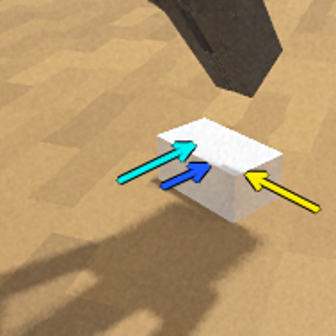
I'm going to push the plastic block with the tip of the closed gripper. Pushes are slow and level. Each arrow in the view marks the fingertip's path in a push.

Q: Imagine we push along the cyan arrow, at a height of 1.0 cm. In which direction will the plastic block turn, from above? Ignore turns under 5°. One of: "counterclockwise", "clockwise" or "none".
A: clockwise
